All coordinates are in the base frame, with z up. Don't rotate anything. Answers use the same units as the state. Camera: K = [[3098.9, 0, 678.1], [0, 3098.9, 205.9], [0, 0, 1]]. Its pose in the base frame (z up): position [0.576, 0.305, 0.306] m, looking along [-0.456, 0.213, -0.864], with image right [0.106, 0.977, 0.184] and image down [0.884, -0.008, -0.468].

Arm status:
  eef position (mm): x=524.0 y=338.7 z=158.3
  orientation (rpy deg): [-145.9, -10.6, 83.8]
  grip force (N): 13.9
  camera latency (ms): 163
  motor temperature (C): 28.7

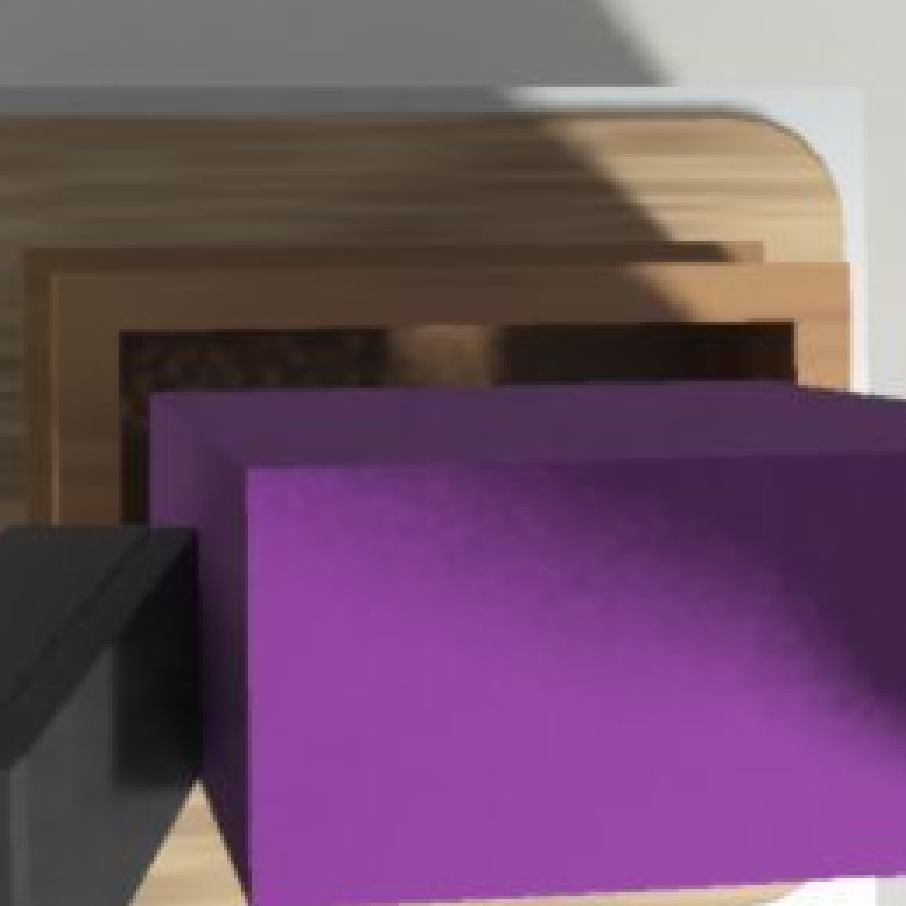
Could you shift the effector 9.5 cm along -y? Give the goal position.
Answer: x=524.0 y=243.7 z=158.3
